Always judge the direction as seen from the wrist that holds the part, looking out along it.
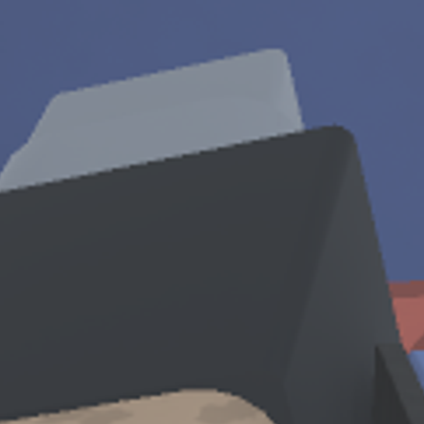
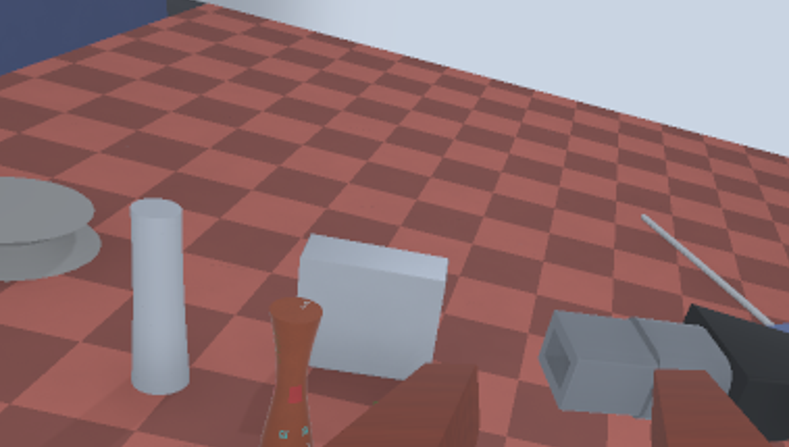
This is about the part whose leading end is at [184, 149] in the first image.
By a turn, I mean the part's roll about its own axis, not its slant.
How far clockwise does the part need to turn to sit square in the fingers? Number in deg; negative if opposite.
15
